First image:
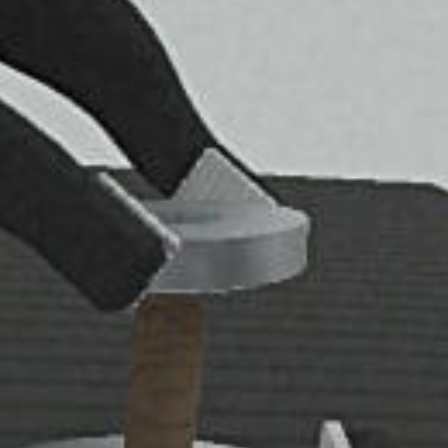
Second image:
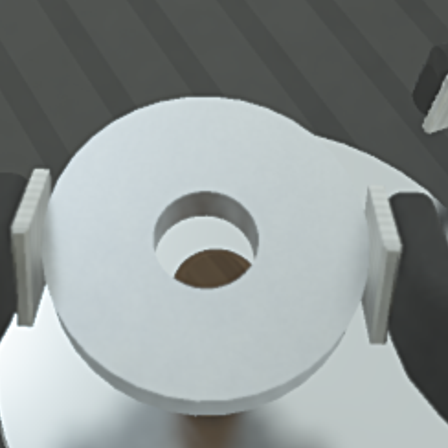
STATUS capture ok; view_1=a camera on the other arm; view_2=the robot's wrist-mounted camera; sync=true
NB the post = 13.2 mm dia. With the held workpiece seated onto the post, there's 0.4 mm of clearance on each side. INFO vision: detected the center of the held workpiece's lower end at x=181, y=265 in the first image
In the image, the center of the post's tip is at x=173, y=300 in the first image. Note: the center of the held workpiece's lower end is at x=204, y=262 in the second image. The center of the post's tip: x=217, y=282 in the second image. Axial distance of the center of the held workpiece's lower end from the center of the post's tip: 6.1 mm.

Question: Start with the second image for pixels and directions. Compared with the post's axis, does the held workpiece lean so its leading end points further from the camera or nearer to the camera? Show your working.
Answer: If it were straight, the held workpiece would be seen about 27° from end-on
It's seen about 21° from end-on
Its top leans 27 - 21 = 6° nearer to the camera, so its leading end points further from the camera
Answer: Further
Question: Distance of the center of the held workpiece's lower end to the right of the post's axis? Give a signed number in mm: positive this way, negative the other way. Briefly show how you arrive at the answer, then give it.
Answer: Leading end at x=204, y=262, post at x=217, y=282
Gap along the axis ≈ 6.1 mm
Pushed straight on, it lands at x=203, y=281
Its miss has a component of 14.1 px to the left
Scale that way ≈ 6.91 px/mm
Offset = 14.1 / 6.91 = 2.0 mm
Answer: -2.0
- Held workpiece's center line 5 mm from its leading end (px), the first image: x=181, y=237
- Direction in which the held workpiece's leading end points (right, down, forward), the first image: [0.03, 0.93, 0.38]
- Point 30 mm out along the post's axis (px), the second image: x=226, y=172
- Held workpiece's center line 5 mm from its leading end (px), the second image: x=205, y=248
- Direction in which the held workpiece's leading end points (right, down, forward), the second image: [-0.01, 0.40, 0.92]
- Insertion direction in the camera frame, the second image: [-0.01, 0.49, 0.87]
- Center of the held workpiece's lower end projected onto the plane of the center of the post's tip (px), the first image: x=178, y=298
